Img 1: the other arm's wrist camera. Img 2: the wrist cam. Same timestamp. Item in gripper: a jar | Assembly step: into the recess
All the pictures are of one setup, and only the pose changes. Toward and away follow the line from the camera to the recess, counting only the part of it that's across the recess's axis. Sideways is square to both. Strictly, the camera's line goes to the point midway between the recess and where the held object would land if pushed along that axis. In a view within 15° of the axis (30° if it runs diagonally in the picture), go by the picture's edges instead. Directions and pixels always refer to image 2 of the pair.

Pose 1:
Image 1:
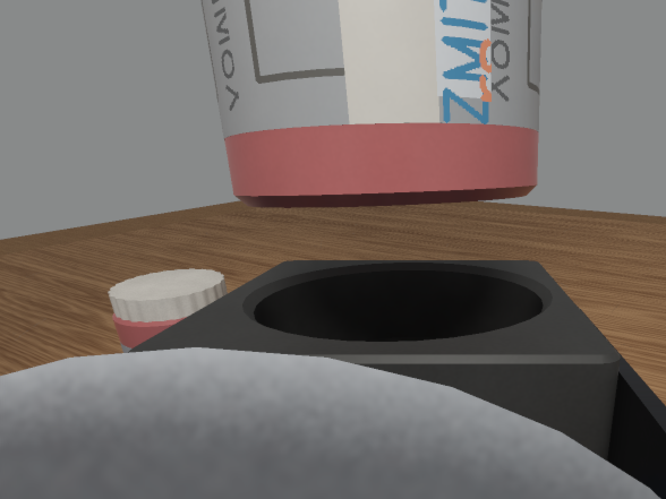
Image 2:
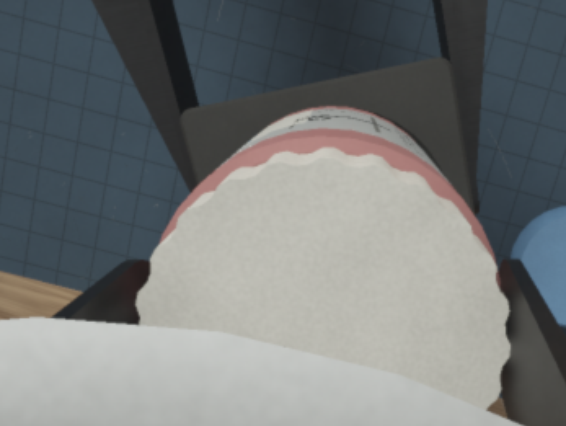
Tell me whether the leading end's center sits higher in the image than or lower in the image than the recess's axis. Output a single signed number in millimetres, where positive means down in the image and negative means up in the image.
-6.2

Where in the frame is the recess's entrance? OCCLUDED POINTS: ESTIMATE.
(339, 226)

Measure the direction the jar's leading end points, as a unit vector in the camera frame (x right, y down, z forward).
[-0.05, -0.34, 0.94]

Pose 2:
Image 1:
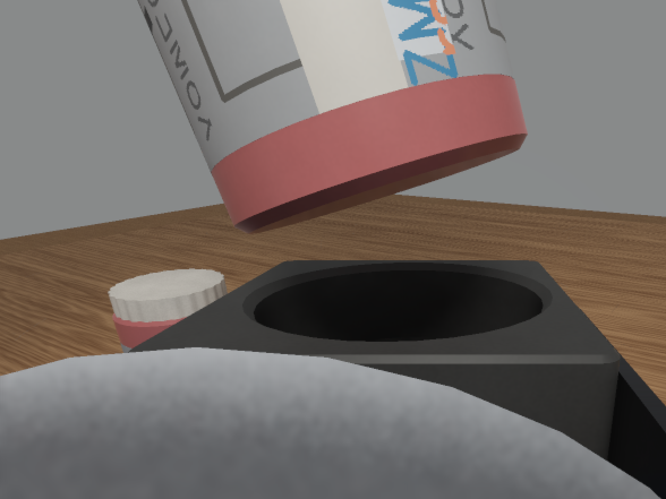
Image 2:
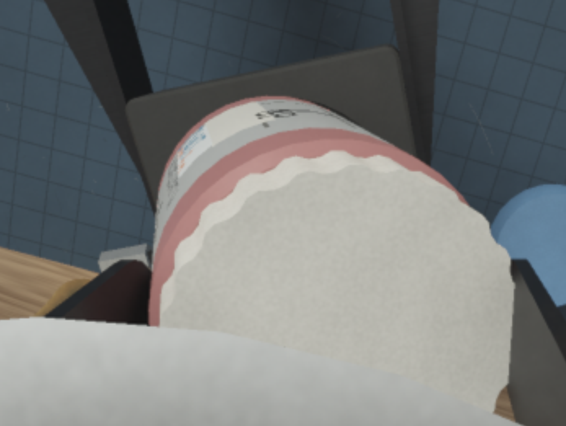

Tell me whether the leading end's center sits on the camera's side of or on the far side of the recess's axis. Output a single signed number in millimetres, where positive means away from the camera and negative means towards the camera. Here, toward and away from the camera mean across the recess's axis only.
-6.7

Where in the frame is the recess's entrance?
(288, 217)

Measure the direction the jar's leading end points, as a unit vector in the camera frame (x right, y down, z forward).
[-0.27, -0.37, 0.89]

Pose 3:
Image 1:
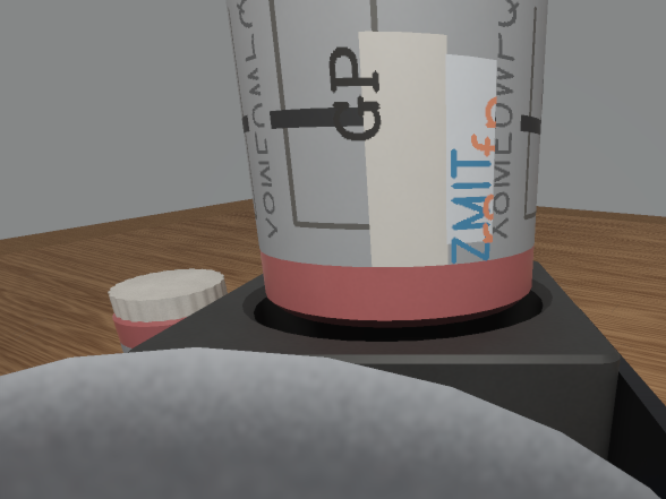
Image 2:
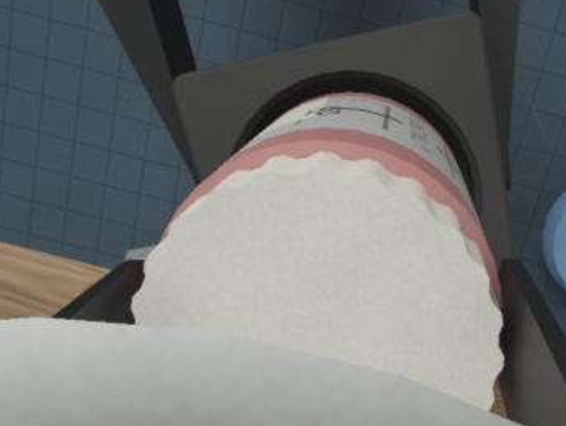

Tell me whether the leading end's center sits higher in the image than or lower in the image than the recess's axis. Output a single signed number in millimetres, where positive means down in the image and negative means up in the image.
0.3

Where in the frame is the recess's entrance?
(353, 206)

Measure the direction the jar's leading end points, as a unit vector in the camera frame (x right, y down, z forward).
[0.03, -0.39, 0.92]

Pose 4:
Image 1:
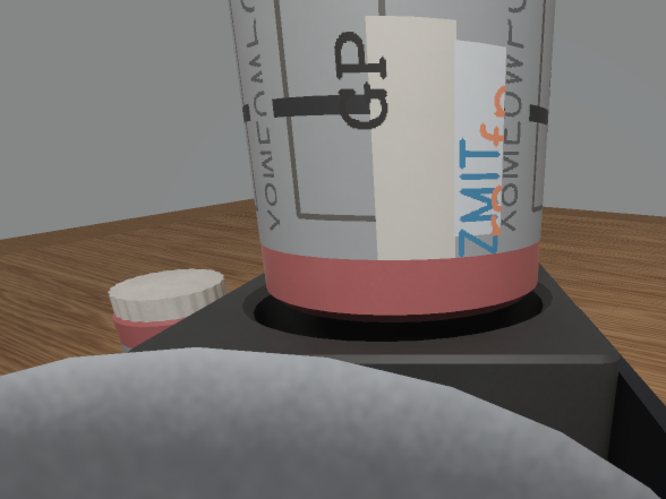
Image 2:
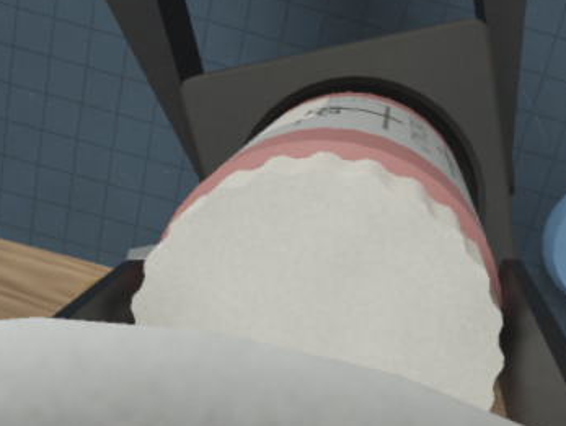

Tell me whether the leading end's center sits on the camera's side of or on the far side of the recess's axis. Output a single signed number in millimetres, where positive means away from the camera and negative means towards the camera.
-0.8

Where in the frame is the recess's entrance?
(358, 210)

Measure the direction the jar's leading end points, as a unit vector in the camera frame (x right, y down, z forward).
[0.03, -0.39, 0.92]
